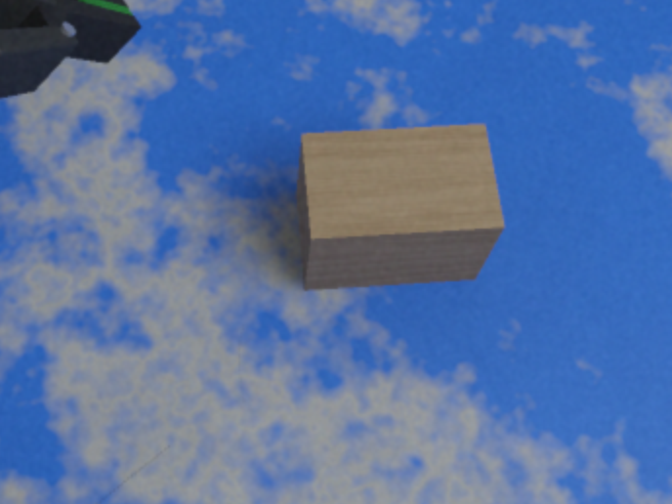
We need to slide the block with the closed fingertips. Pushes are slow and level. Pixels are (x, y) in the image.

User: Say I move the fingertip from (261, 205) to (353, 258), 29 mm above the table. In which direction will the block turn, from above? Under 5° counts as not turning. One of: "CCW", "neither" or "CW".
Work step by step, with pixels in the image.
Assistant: In the image, it goes mostly right.
The center of mass is at (392, 209). Projected to the push's height, it's at (390, 214).
The push's line passes below the center of mass.
Pushing right, below the center of mass, turns it counterclockwise.
Answer: CCW
